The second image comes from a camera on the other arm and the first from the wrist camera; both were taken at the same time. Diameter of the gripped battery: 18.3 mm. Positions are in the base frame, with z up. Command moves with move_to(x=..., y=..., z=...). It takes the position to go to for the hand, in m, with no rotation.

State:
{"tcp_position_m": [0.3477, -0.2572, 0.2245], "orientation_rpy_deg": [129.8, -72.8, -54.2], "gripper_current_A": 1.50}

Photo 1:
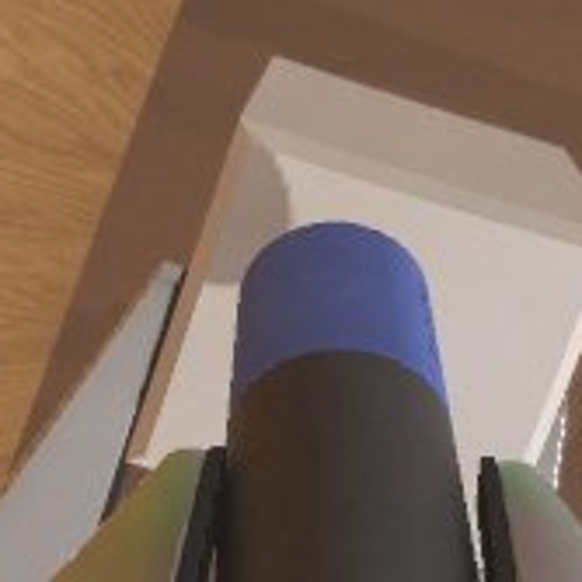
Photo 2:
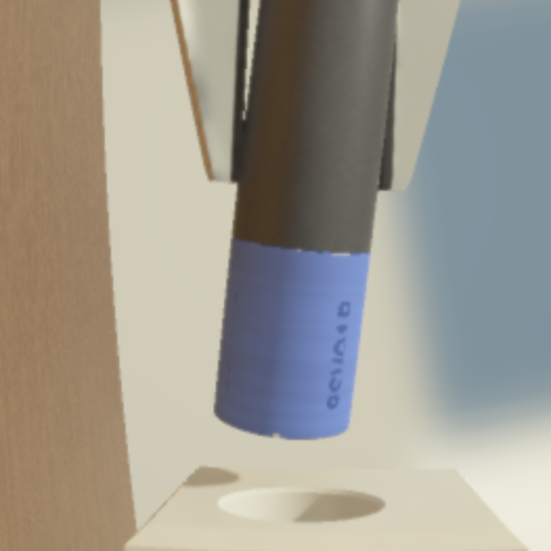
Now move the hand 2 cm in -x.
move_to(x=0.3277, y=-0.2572, z=0.2245)
